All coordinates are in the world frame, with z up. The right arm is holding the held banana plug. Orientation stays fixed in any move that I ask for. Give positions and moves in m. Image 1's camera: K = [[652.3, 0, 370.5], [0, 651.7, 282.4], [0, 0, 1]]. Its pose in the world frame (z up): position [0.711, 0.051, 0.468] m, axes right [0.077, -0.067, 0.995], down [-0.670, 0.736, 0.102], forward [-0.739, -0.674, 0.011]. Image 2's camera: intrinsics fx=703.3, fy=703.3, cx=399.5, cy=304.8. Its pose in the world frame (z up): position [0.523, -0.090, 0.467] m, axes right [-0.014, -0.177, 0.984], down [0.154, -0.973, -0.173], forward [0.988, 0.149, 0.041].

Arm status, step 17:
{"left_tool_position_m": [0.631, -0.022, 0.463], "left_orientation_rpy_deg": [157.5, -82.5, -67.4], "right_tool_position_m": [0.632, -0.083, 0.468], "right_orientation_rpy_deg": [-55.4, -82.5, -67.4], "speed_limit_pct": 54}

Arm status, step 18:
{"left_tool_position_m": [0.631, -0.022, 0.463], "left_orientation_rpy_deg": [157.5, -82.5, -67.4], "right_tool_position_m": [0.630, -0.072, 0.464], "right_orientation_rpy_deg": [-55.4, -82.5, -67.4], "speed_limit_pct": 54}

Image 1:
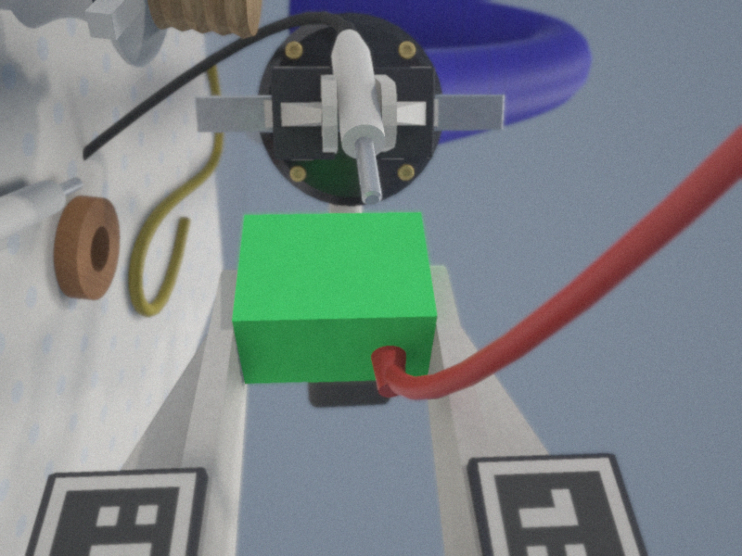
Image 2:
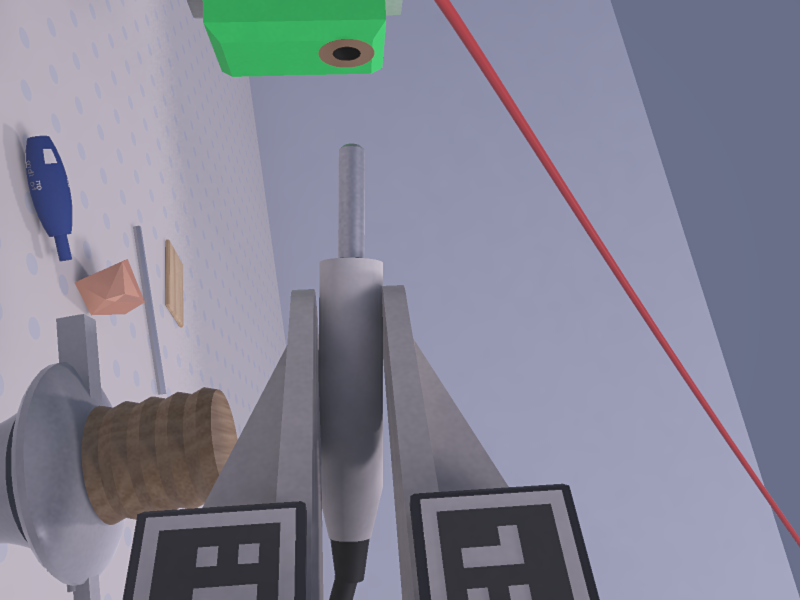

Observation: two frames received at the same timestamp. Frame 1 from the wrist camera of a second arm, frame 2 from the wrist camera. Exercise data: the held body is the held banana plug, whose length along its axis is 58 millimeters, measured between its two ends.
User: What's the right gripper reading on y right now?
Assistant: -0.072
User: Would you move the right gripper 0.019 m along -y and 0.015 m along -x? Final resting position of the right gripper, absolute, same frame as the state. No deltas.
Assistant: [0.615, -0.091, 0.464]
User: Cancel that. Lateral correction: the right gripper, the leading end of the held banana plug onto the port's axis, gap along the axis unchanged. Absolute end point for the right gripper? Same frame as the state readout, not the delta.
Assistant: [0.636, -0.072, 0.464]
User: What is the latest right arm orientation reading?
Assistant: [-55.4, -82.5, -67.4]
